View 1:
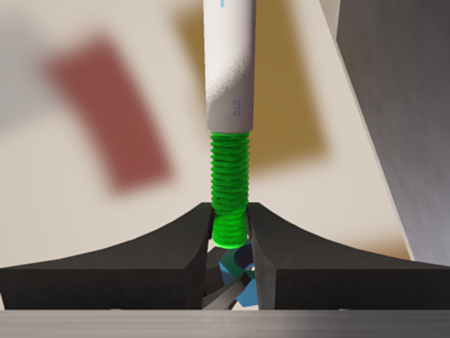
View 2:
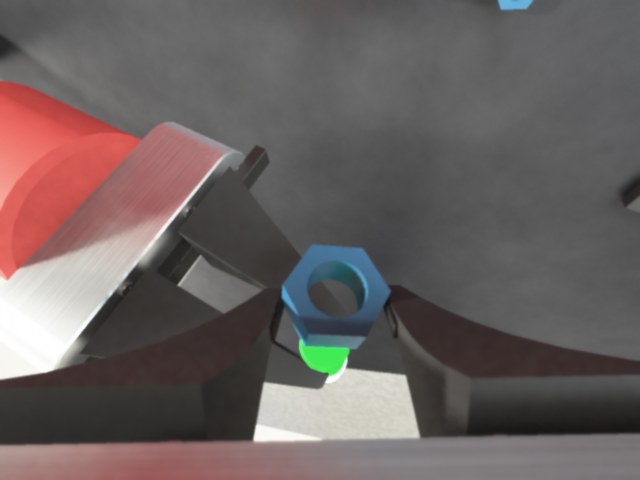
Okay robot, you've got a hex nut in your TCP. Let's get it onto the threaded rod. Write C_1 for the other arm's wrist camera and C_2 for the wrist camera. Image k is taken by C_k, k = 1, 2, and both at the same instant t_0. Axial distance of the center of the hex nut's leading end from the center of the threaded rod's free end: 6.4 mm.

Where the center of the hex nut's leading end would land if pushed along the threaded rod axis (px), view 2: [330, 309]
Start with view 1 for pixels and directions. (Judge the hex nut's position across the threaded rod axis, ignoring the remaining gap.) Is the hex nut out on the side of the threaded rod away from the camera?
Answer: No
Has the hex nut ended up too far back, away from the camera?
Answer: No
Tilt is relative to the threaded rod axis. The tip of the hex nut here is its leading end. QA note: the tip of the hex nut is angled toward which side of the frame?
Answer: Left
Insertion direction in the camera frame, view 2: [0.01, 0.41, 0.91]
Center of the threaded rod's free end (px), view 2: [324, 342]
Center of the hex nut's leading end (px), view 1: [252, 255]
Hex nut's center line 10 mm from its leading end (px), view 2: [335, 292]
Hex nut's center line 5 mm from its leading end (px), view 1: [254, 265]
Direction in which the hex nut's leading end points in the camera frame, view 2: [-0.13, 0.51, 0.85]
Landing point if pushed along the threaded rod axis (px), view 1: [252, 242]
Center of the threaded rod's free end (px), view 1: [230, 238]
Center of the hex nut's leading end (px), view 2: [330, 304]
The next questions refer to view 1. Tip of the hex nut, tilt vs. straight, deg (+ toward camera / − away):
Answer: 5°
